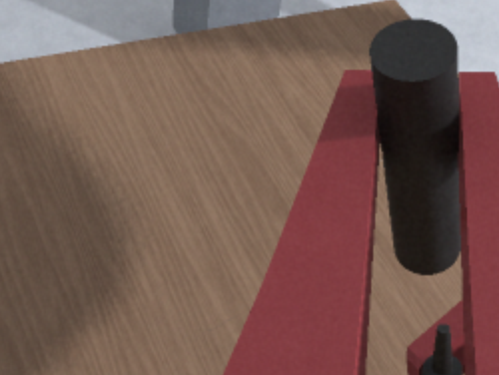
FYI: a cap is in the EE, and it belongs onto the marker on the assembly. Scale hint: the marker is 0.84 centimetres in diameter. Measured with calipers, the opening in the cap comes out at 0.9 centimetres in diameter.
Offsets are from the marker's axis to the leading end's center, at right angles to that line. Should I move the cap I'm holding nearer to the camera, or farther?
I should move it farther.
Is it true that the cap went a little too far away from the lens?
No
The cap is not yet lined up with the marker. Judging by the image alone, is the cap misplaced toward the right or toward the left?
Toward the left
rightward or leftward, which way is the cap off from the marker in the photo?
leftward
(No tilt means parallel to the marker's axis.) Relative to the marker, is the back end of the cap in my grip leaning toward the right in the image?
No
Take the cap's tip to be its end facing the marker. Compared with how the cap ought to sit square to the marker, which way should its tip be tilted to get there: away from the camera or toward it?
Toward it
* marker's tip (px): [443, 328]
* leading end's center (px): [427, 246]
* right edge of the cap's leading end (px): [461, 246]
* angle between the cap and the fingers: 81.5 deg
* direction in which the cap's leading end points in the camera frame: [0.04, 0.68, 0.73]
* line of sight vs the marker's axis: 48.8 deg
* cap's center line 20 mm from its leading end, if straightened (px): [429, 146]
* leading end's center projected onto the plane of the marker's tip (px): [426, 332]
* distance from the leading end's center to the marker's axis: 3 mm
